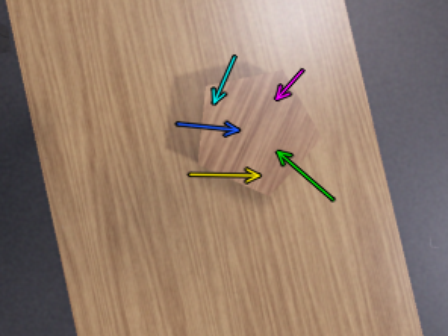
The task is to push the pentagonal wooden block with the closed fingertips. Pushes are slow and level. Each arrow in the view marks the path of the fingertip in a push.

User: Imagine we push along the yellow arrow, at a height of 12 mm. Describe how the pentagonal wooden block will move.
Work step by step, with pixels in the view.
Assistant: The push goes from (189, 174) to (258, 175).
In the view, it goes mostly right.
The center of mass is at (255, 131).
The push's line passes below the center of mass.
Pushing right, below the center of mass, turns it counterclockwise.
Answer: It slides, and turns counterclockwise by about 35° (seen from above).
